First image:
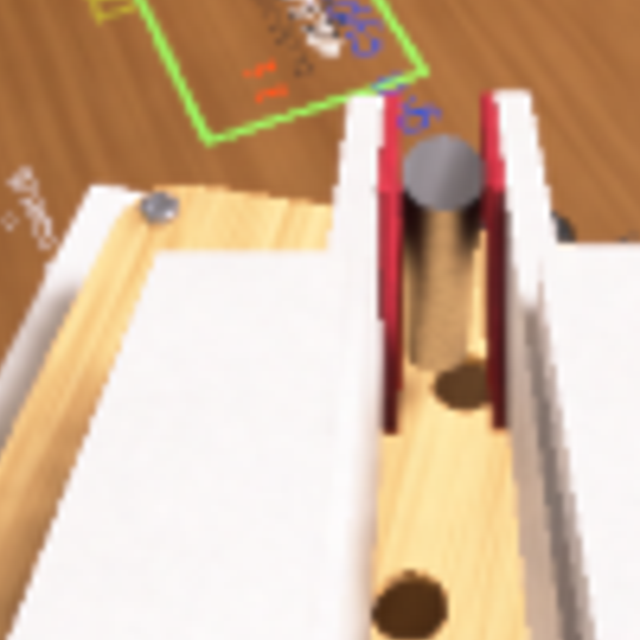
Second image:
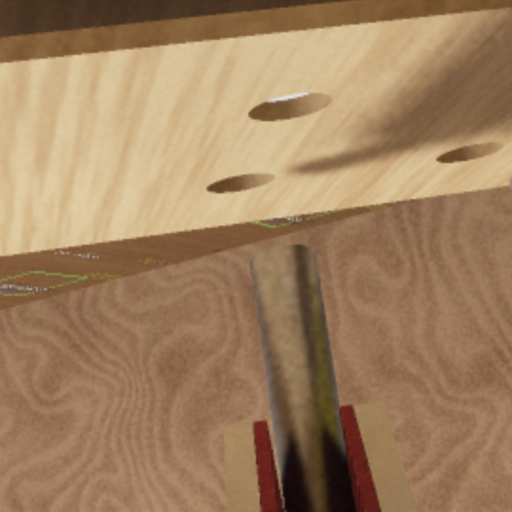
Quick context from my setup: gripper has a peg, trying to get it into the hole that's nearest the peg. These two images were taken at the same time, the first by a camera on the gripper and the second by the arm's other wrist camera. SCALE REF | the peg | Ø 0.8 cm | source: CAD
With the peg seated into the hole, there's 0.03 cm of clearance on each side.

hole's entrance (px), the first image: (465, 382)
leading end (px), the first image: (435, 339)
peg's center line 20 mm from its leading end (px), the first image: (439, 266)
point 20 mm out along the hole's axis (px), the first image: (464, 271)
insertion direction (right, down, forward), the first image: [0.01, 0.78, 0.63]
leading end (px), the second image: (283, 259)
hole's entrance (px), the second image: (240, 183)
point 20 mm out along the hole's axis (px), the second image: (270, 347)
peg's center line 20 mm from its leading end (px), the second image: (306, 417)
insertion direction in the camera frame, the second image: [-0.18, -0.98, 0.00]
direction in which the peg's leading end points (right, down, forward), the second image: [-0.14, -0.95, 0.28]
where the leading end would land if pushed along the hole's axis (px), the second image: (267, 174)
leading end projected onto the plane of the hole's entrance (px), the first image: (436, 394)

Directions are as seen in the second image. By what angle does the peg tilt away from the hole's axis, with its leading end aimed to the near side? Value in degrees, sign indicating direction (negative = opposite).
-15.9

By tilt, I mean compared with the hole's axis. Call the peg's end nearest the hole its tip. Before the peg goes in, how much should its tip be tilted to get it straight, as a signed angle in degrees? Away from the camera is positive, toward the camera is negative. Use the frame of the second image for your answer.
-15.9°

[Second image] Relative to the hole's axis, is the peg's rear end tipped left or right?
left

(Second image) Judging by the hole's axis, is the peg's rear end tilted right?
no
